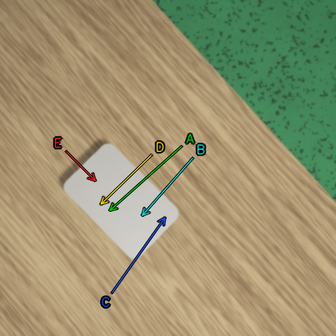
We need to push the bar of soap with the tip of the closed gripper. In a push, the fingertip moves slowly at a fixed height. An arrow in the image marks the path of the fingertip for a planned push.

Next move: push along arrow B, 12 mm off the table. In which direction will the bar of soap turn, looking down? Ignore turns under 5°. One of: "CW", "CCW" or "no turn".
CW
